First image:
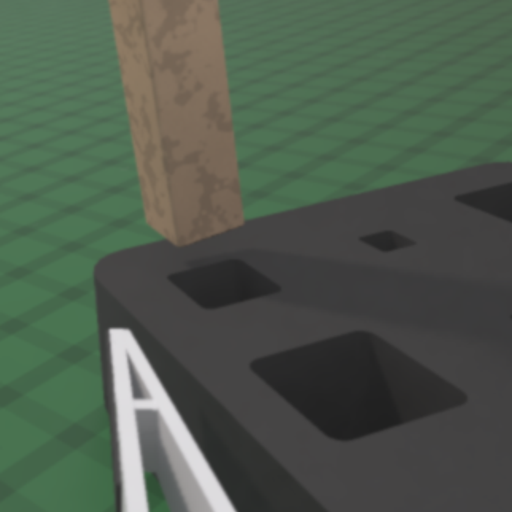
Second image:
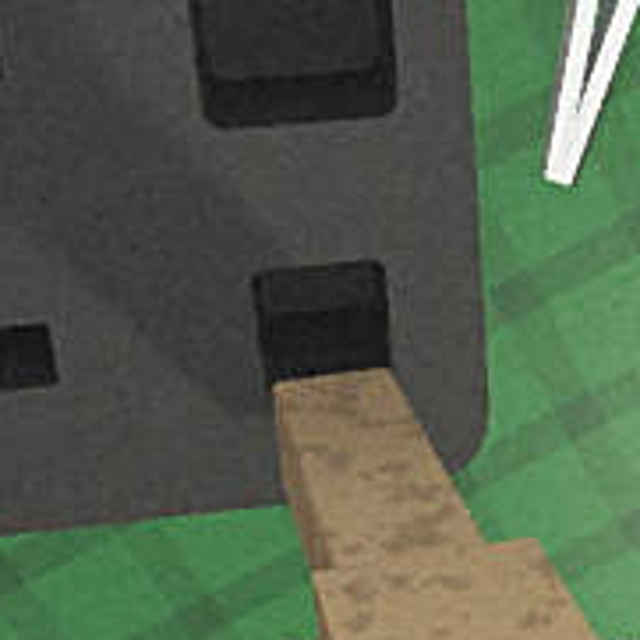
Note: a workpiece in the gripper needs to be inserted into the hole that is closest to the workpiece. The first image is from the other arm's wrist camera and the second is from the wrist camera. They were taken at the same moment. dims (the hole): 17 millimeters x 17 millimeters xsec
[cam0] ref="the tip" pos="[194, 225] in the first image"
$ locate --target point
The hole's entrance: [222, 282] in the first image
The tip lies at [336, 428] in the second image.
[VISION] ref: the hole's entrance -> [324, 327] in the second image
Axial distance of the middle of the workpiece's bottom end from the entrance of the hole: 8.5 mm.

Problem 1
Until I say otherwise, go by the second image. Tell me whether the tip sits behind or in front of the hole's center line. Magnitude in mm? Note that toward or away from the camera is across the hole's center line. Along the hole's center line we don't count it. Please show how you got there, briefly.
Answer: The second image: tip at [336, 428], hole at [324, 327]
The first image: tip at [194, 225], hole at [222, 282]
Let g be the gap along the axis, d the offset away from the second image's camera, and s the offset to the right in the second image
s ≈ -0.1 mm
In the second image it looks 12.7 mm out along the axis: 0.34 g + 0.94 d = 12.7
In the first image it looks 11.7 mm out along the axis: 0.89 g + 0.39 d - 0.24 s = 11.7
Solving: g = 8.6 mm, d = 10.4 mm
So: Behind, 10.4 mm
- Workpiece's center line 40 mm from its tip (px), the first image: [166, 31]
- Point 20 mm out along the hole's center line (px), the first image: [220, 186]
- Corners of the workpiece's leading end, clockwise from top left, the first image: [149, 224], [207, 204], [242, 226], [180, 247]
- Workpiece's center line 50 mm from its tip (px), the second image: [420, 626]
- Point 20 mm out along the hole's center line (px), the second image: [331, 385]
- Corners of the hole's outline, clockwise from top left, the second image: [249, 270], [384, 258], [395, 381], [265, 395]
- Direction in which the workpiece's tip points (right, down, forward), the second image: [-0.26, -0.39, 0.89]
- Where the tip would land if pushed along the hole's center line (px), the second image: [333, 402]
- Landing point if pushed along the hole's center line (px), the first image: [195, 263]
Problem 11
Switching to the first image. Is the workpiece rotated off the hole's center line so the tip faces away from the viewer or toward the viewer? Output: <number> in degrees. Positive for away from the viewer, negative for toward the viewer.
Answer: 3
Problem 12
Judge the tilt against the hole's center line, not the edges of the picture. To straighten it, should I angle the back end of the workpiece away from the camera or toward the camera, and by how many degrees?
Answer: Away from the camera, 3 degrees
